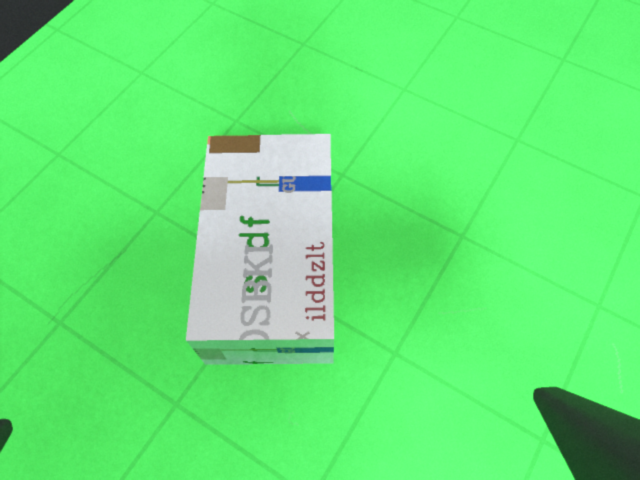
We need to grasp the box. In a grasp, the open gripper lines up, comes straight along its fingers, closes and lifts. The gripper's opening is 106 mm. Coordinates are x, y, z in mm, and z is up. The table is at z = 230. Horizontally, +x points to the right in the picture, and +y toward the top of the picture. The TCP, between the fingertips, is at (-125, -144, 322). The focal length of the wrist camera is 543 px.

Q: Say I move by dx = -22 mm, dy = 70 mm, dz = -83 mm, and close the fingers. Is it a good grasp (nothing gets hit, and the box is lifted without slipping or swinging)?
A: Yes
